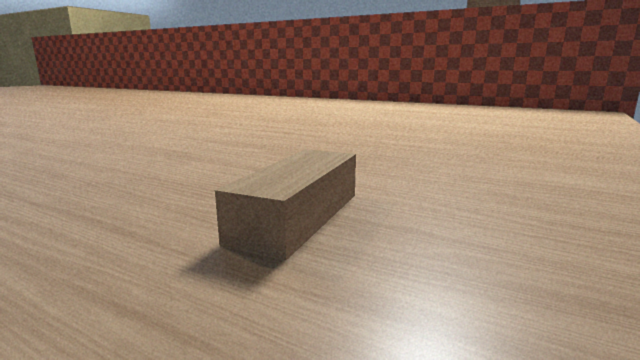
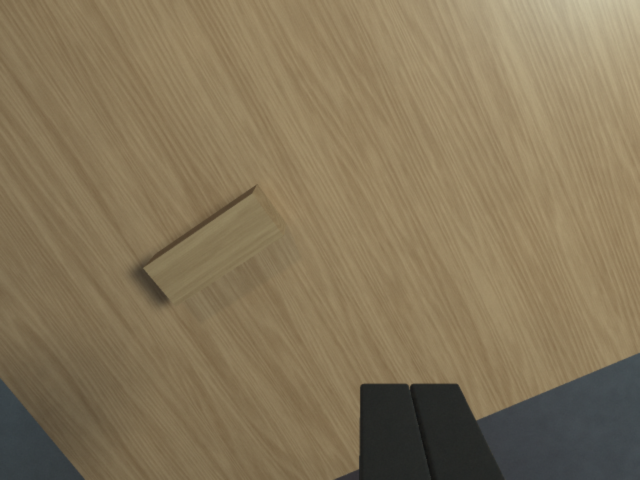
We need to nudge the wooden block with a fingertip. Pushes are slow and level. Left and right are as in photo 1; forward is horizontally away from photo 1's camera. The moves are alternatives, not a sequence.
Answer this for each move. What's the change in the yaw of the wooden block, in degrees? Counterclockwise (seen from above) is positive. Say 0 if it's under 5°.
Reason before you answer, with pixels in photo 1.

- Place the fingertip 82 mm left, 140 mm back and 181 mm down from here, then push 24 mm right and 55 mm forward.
Center of mass: [297, 193]
Path: [132, 288] to [269, 203]
The line of the push goes through the center of mass.
That leaves almost no lever to turn it.
Answer: 0

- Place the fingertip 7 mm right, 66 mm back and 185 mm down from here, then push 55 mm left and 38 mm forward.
Center of mass: [297, 193]
Path: [432, 198] to [303, 173]
Looking along the push, its line passes 30 mm right of the center of mass.
Pushing on the right turns it counterclockwise.
Answer: 45
